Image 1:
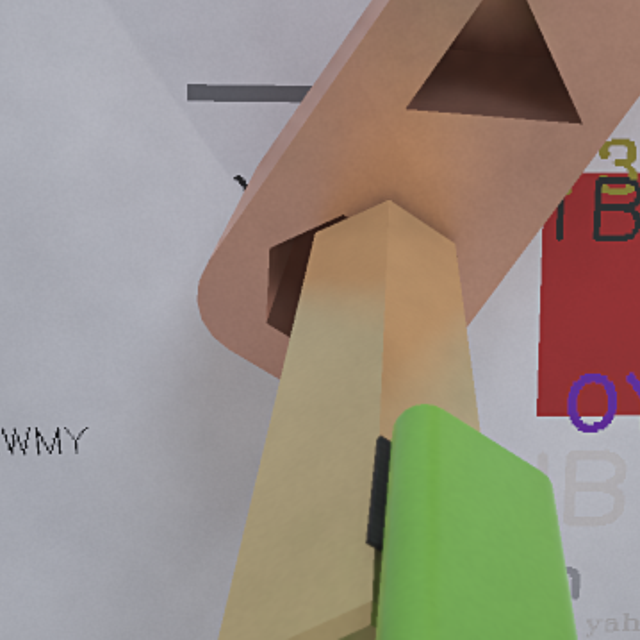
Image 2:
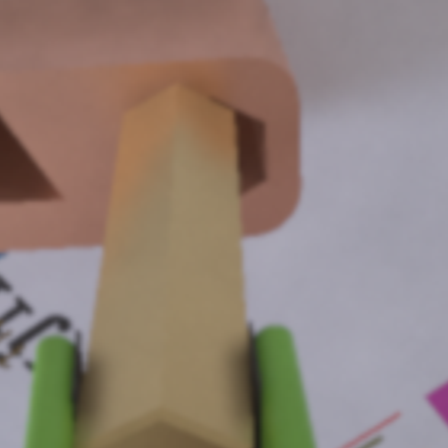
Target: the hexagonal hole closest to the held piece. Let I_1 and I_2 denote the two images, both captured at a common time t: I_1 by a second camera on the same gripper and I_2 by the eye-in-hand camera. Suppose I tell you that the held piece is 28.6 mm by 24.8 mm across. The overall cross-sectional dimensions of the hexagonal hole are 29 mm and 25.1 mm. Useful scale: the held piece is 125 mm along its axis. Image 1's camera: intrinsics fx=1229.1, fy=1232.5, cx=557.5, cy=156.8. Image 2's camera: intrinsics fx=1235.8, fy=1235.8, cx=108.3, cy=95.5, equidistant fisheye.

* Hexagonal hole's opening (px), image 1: x=338, y=290
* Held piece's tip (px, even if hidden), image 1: x=382, y=274
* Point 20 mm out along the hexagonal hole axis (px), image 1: x=328, y=335
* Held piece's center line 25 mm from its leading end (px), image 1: x=379, y=324
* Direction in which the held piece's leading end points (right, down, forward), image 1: [-0.12, -0.23, 0.97]
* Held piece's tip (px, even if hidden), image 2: x=179, y=139
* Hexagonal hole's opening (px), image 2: x=212, y=155
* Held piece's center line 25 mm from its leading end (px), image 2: x=177, y=186
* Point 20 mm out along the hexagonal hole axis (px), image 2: x=217, y=192
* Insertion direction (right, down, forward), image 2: [0.02, -0.36, 0.93]
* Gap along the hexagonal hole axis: 0.7 mm
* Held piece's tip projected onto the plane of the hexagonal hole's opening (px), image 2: x=179, y=138
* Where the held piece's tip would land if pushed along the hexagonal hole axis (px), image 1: x=382, y=272
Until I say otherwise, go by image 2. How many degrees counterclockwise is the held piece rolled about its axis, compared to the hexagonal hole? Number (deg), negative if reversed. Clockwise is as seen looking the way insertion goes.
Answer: -1
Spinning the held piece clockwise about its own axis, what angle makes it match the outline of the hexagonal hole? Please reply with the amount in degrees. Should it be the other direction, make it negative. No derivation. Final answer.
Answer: -1
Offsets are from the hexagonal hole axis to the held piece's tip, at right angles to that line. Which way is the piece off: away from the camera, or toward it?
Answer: toward
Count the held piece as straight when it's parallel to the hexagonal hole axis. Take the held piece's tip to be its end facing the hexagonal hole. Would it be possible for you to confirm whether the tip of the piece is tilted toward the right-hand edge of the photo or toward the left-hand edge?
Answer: It is tilted toward the right-hand edge.
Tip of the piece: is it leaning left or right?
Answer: Right.
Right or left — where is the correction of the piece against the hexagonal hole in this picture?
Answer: Right
